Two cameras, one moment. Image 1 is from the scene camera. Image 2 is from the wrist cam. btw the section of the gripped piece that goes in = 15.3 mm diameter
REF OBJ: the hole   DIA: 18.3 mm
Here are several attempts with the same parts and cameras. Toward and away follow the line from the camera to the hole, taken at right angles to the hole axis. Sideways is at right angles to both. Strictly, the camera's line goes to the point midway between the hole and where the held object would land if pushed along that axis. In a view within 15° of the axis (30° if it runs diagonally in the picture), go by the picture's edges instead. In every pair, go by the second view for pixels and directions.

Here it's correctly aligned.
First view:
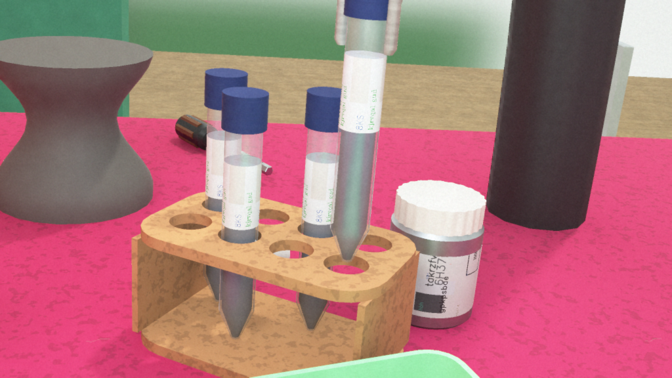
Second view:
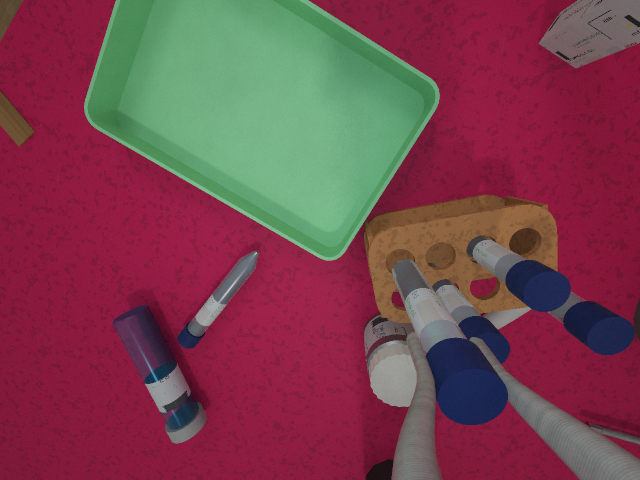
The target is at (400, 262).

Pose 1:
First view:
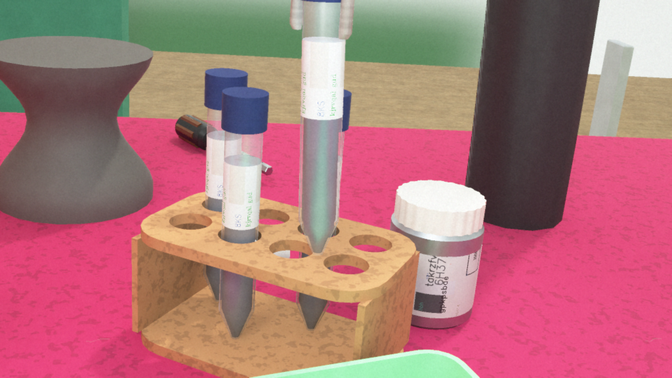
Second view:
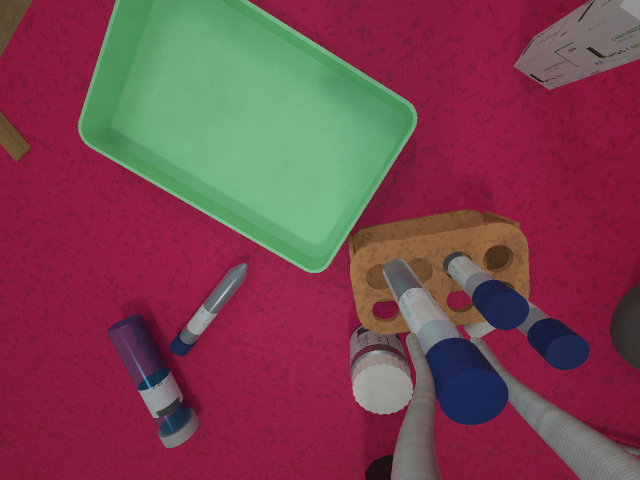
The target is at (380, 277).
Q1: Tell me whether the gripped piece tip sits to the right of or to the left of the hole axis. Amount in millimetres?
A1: 10 mm right

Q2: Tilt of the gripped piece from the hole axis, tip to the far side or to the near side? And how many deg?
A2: 1° to the near side
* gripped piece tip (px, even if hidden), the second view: (391, 263)
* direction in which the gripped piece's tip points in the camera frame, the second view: [0.03, -0.26, 0.97]

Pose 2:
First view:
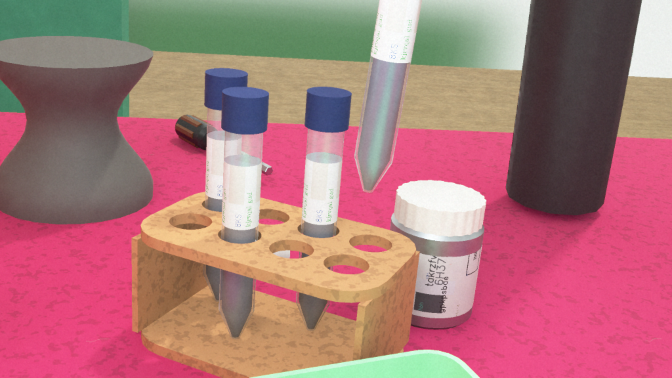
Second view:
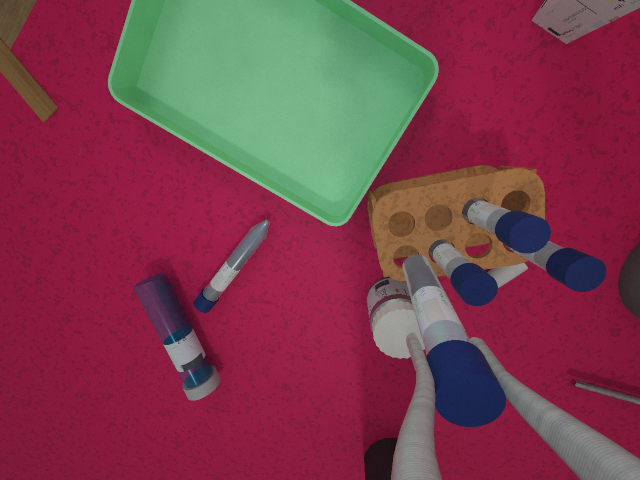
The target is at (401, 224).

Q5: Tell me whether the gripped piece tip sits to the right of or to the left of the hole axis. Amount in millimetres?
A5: 3 mm right

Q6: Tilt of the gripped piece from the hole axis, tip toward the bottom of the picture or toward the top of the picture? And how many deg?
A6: 1° up
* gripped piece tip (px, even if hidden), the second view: (412, 258)
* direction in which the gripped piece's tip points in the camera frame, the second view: [0.15, -0.30, 0.94]

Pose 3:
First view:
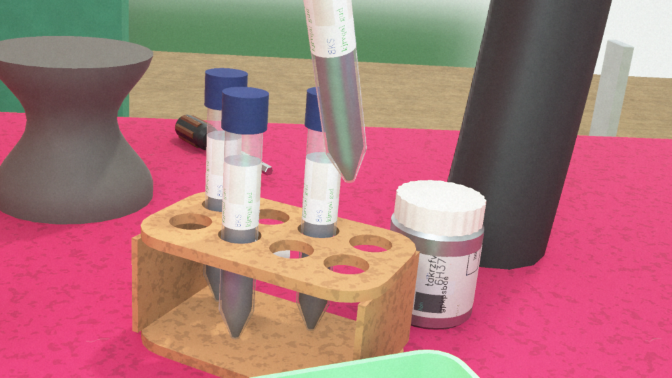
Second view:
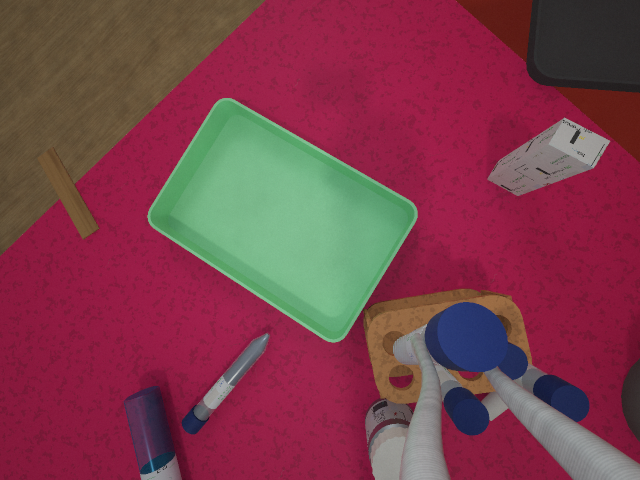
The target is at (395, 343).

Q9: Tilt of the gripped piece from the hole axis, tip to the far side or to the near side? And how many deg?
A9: 16° to the far side
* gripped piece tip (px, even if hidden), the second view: (402, 351)
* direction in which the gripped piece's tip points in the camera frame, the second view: [0.08, 0.38, 0.92]

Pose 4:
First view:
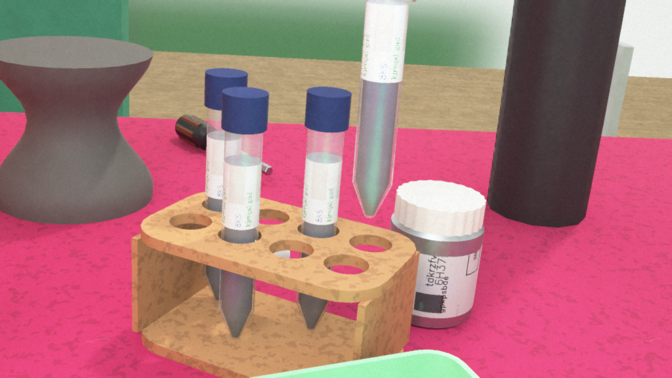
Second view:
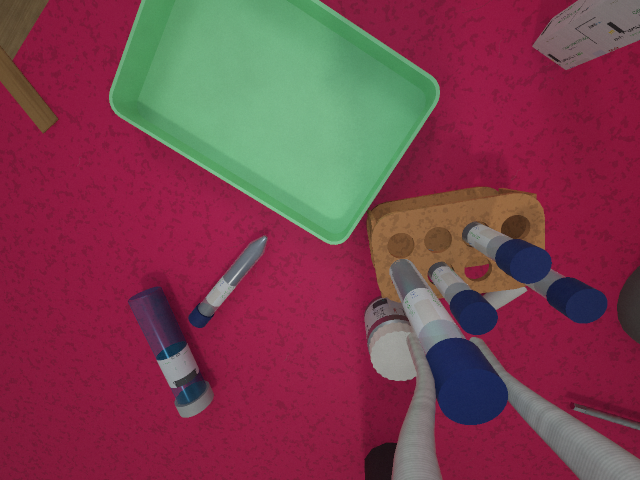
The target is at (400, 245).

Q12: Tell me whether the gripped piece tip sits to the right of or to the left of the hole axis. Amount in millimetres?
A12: 7 mm left

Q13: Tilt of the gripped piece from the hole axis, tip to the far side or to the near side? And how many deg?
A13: 1° to the near side
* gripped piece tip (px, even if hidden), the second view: (398, 263)
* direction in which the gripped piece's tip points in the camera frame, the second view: [0.07, -0.26, 0.96]

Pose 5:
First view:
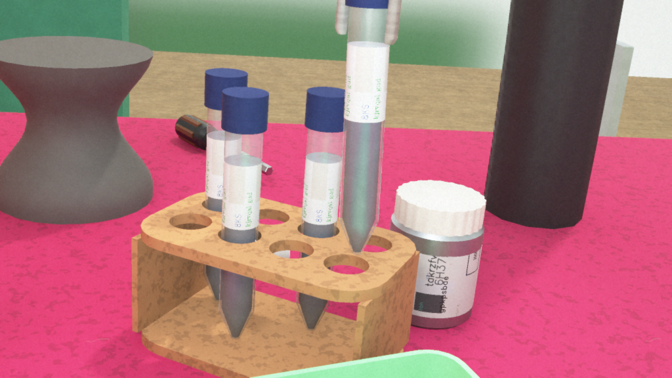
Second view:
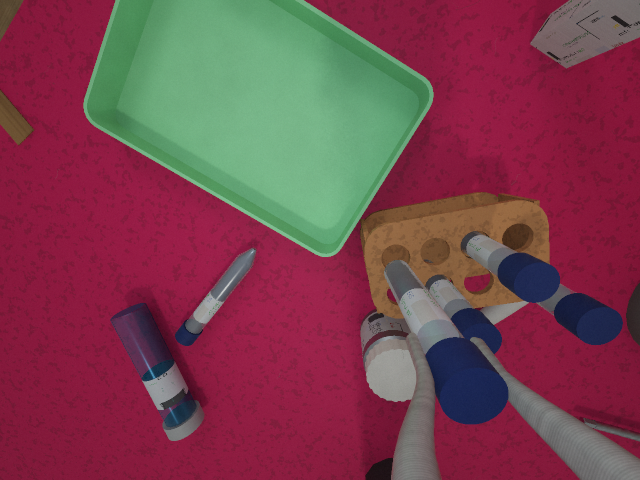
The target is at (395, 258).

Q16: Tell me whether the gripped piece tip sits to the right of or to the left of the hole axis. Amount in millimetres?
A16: 4 mm left
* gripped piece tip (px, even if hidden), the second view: (392, 264)
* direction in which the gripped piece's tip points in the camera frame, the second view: [0.03, -0.25, 0.97]
